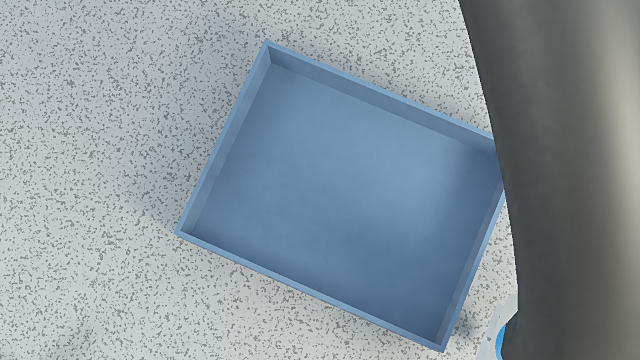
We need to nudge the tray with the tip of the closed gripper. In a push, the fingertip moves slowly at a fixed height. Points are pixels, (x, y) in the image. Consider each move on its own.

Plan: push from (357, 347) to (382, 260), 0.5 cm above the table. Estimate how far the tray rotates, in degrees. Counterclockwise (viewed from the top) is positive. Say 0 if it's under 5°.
14

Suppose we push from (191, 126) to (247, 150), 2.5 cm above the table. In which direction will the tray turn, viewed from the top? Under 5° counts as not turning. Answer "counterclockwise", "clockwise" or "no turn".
no turn

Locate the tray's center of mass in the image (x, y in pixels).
(349, 196)

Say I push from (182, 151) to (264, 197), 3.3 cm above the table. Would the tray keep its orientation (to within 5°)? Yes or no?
No

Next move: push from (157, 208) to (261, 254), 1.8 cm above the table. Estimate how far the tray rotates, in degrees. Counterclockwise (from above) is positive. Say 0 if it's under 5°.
15

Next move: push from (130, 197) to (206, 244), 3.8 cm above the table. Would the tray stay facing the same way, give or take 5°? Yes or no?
No
